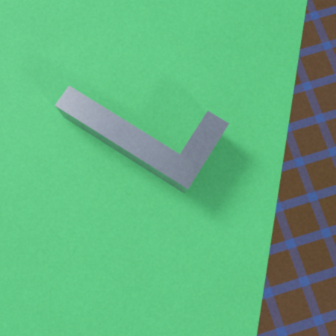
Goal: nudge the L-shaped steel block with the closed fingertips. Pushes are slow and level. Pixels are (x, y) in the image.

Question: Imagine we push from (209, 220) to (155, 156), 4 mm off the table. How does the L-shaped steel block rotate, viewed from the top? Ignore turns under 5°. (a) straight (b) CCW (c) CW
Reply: a
